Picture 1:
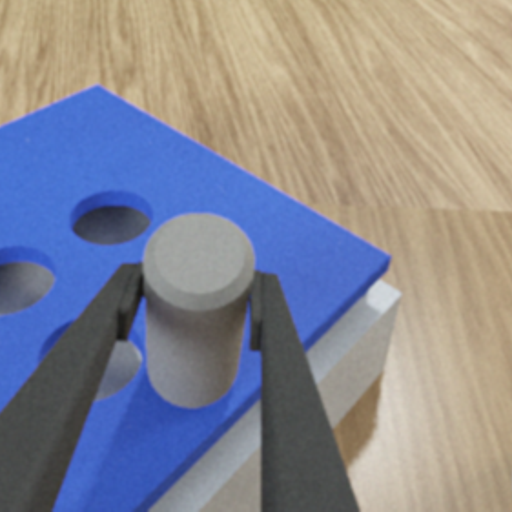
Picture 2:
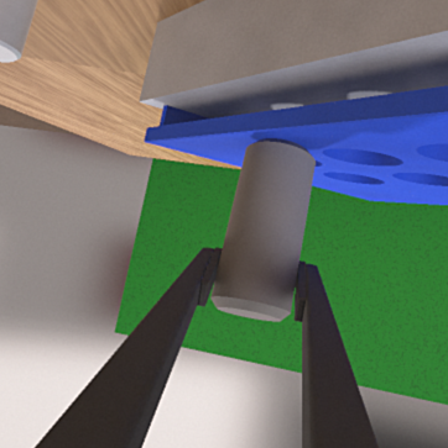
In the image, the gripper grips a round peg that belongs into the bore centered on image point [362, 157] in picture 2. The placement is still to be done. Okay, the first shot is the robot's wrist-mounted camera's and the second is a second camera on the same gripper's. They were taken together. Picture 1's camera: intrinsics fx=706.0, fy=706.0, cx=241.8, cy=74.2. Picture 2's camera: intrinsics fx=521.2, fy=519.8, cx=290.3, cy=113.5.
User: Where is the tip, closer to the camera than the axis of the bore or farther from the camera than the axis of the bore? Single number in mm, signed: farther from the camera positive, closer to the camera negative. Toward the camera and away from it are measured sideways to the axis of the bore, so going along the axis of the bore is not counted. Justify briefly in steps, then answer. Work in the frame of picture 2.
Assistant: Picture 2: tip at [281, 150], bore at [362, 157]
Picture 1: tip at [192, 364], bore at [90, 355]
Let g be the gap along the axis, d the offset away from picture 2's camera, and s the offset to the right in picture 2
s ≈ -22.7 mm
In picture 2 it looks 1.0 mm out along the axis: 0.98 g + 0.17 d + 0.01 s = 1.0
In picture 1 it looks -5.3 mm out along the axis: 0.63 g + 0.76 d + 0.17 s = -5.3
Solving: g = 1.8 mm, d = -3.4 mm
Final answer: -3.4
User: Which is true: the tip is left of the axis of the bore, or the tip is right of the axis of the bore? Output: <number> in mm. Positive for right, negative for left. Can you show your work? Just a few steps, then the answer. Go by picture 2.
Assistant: Tip at [281, 150], bore at [362, 157]
Gap along the axis ≈ 2.0 mm
Pushed straight in, it lands at [282, 143]
Its miss has a component of 80.4 px left
Scale that way ≈ 3.54 px/mm
Offset = 80.4 / 3.54 = 22.7 mm
Final answer: -22.7
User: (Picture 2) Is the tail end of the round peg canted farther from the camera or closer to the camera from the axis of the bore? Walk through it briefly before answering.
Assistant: If it were straight, the round peg would be seen about 80° from end-on
It's seen about 67° from end-on
Its tail end leans 80 - 67 = 13° closer to the camera, so its tip points farther from the camera
Final answer: Closer
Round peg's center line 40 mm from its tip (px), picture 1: [199, 264]
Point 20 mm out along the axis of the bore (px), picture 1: [85, 291]
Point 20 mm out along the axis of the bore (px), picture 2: [353, 228]
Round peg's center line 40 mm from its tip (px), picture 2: [252, 297]
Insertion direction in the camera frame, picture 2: [0.15, -0.96, 0.24]
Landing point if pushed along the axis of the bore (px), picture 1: [192, 370]
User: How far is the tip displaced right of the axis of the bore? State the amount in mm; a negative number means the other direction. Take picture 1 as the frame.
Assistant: 22.1
